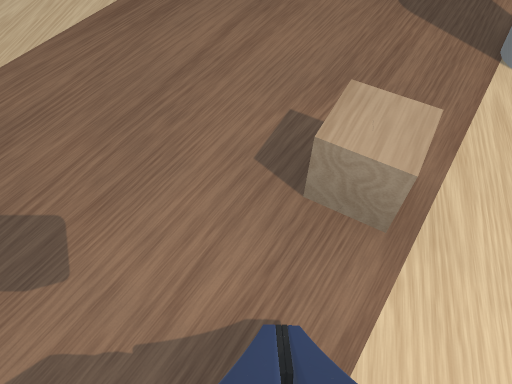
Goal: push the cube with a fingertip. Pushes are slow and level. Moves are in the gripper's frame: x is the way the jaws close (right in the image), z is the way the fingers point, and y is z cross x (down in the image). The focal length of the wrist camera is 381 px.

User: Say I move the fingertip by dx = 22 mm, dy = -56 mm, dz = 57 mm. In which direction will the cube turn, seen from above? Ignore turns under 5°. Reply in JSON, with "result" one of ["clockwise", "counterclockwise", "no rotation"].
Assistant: {"result": "clockwise"}
